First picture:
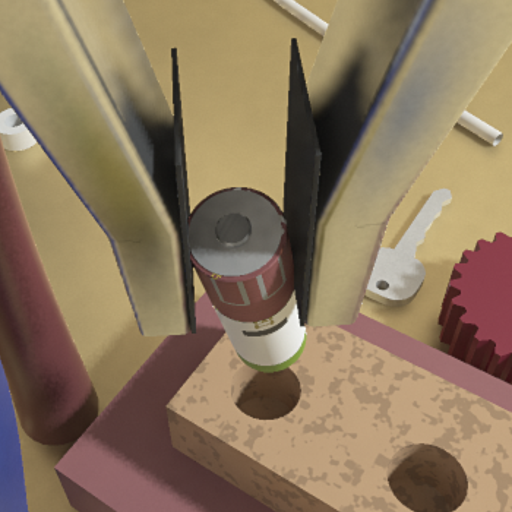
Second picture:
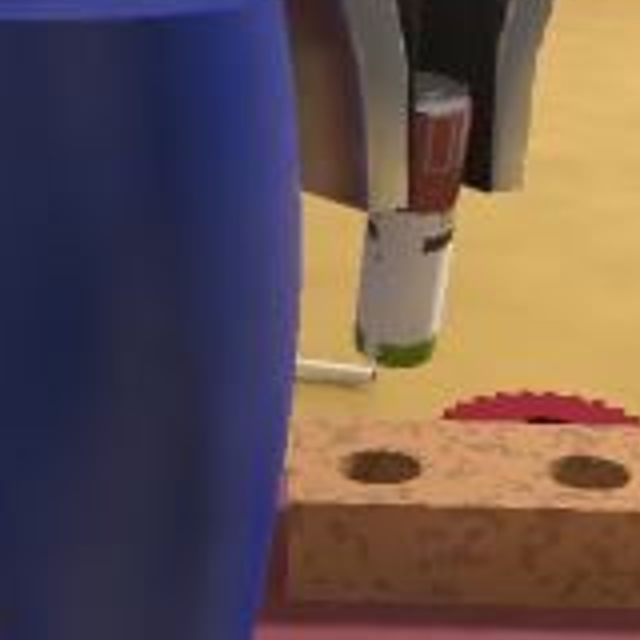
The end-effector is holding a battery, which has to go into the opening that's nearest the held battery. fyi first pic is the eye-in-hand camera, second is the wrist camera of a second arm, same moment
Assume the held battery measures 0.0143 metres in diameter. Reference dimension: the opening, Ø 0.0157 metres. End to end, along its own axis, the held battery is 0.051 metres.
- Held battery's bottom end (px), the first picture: [269, 337]
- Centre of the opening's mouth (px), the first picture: [265, 388]
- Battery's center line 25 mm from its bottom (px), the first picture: [254, 294]
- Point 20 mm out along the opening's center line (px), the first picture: [267, 336]
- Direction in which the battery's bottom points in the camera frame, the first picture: [0.22, 0.35, 0.91]
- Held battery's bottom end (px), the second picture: [394, 344]
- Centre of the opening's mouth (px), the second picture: [378, 467]
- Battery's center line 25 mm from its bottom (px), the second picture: [409, 224]
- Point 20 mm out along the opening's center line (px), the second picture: [382, 362]
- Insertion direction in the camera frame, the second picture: [0.01, 0.87, 0.49]
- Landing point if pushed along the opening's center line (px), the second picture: [389, 472]
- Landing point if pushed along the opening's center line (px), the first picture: [267, 400]
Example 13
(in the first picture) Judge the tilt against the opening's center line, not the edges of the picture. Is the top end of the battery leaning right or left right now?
Left
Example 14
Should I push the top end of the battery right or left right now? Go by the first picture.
Right
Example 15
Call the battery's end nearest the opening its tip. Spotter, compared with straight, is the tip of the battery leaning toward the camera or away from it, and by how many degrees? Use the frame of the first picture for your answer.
Away from the camera, 19°
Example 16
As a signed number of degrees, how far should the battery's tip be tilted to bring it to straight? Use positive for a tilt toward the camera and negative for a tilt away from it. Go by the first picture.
+19°
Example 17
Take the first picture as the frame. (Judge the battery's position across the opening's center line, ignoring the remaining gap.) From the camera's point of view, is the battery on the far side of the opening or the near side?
The near side
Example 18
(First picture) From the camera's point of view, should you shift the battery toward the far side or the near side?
The far side
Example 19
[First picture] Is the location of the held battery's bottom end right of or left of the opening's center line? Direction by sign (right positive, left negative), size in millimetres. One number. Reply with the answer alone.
0.5
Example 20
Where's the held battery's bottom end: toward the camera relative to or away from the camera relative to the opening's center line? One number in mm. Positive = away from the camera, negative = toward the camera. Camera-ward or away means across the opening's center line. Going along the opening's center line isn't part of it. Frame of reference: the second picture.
-2.3
